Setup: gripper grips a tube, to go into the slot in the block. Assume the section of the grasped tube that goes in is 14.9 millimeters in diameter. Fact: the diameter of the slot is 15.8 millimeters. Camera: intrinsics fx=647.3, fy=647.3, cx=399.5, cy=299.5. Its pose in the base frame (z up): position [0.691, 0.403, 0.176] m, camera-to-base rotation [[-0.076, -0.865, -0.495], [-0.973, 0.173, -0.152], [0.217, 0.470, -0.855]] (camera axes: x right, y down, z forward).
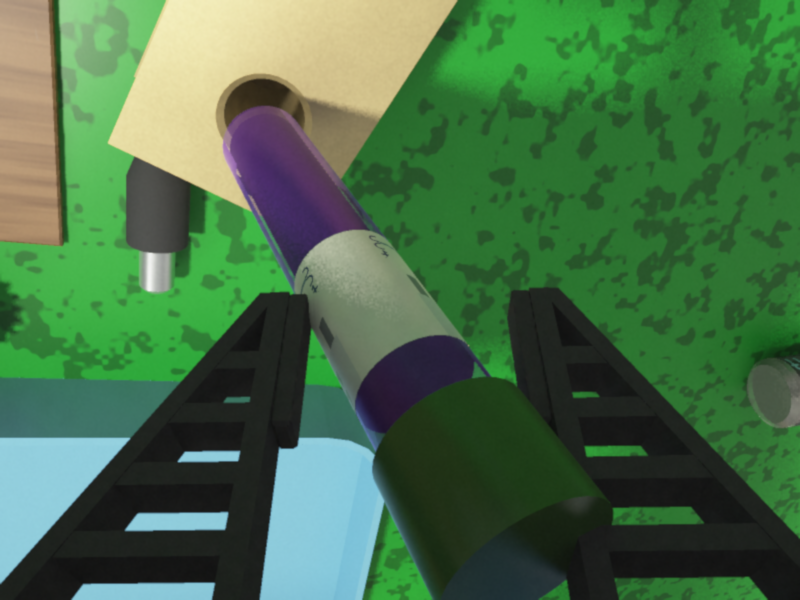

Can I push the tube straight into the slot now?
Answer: No. Tilt the tube's rear end 17° to the left, pivoting on its leading end. Then slide it straight in.
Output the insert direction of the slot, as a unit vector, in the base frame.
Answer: [0.14, -0.11, -0.98]
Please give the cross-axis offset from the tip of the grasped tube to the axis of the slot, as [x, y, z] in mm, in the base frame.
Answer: [0.4, -0.1, 0.1]
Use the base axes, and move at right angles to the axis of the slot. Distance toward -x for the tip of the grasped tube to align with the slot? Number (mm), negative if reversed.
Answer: -0.4
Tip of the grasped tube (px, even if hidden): [262, 143]
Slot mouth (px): [264, 120]
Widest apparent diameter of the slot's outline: 83 px
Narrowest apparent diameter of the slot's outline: 75 px
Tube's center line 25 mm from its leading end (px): [303, 208]
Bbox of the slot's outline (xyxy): [223, 81, 304, 157]
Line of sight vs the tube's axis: 28°
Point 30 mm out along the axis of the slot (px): [256, 193]
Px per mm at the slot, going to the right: 5.2
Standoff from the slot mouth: 9.6 mm
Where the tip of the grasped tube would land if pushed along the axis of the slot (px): [264, 122]
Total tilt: 18°
